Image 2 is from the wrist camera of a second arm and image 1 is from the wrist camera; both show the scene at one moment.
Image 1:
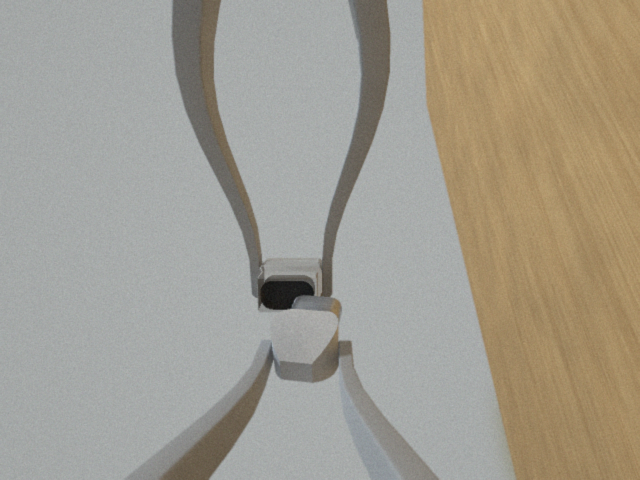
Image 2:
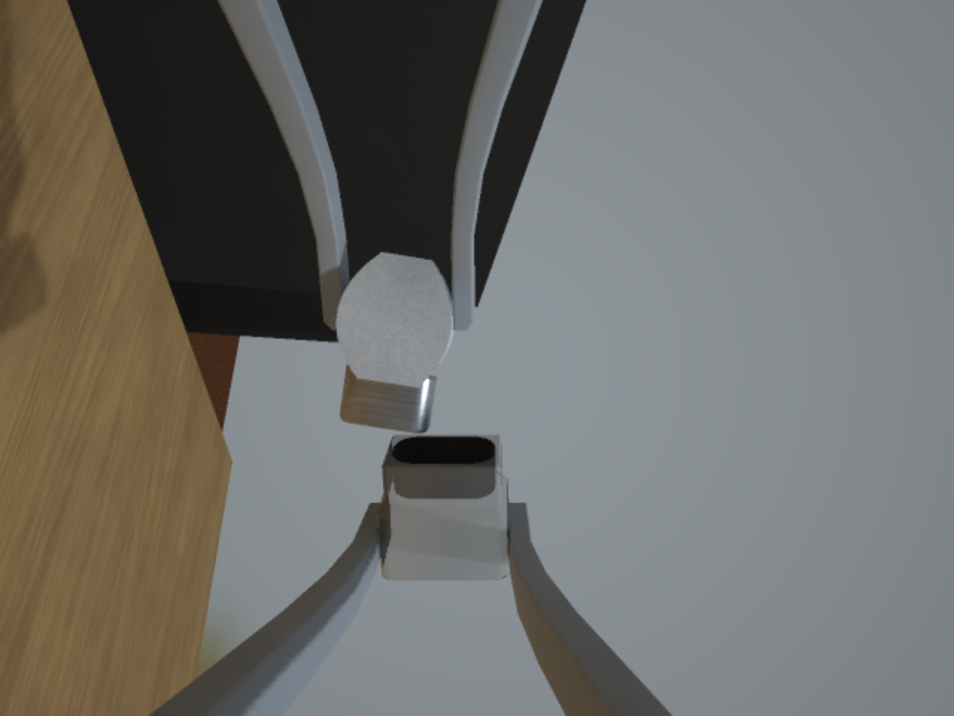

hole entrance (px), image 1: (287, 295)
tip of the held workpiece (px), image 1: (318, 306)
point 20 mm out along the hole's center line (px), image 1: (280, 315)
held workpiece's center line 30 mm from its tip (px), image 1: (299, 363)
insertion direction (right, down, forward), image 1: [0.01, -0.21, 0.98]
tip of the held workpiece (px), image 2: (384, 424)
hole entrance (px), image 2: (444, 449)
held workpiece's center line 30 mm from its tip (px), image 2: (406, 275)
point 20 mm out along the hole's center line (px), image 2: (441, 354)
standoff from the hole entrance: 4.4 mm
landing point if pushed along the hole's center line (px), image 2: (386, 443)
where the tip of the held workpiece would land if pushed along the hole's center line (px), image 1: (318, 301)
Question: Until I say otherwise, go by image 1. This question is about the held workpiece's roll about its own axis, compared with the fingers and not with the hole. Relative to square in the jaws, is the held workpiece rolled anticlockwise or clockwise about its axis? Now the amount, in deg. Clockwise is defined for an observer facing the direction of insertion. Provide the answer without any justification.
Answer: anticlockwise, 1 degree
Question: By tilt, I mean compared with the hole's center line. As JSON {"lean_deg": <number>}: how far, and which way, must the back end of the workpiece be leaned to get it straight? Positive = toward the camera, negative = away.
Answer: {"lean_deg": 16}
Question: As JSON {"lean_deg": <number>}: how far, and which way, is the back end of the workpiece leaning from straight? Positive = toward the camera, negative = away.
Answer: {"lean_deg": -16}
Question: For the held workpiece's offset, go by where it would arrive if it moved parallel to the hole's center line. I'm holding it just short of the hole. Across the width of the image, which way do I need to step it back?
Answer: To the left.
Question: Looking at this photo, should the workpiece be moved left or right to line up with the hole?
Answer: It should be moved left.
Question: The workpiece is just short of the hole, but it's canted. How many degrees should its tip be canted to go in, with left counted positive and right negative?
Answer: +6°
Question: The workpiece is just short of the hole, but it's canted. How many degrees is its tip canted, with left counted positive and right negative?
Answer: -6°
